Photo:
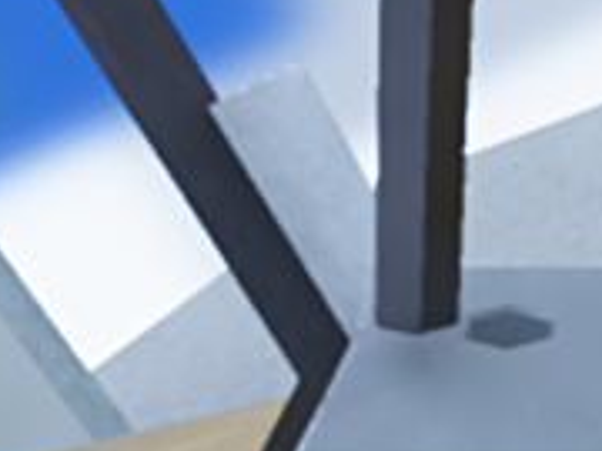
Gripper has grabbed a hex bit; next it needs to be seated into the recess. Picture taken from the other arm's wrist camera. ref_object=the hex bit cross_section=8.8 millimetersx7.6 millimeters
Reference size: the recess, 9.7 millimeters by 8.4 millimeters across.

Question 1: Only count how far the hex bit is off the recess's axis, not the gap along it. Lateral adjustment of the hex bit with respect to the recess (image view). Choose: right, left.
Right
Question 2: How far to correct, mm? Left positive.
-9 mm
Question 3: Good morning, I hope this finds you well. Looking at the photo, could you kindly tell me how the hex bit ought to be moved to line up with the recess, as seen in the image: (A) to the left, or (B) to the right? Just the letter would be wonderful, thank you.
B
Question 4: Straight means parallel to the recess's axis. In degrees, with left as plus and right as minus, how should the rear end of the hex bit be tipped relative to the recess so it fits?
+5°
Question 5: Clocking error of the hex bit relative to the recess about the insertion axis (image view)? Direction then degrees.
CCW 14 deg
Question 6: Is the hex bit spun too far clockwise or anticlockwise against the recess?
anticlockwise
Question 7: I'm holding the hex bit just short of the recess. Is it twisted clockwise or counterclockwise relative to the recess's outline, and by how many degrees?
Counterclockwise, 14 degrees.
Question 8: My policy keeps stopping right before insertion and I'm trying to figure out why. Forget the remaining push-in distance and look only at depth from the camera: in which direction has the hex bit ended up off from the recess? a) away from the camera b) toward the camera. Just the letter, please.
b
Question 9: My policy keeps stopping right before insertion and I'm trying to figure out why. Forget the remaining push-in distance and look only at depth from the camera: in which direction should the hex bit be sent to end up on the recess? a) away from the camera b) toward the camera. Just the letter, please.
a
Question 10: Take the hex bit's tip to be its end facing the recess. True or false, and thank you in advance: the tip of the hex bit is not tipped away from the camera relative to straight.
True
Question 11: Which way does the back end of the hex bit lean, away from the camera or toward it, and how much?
Away from the camera, 3 degrees.
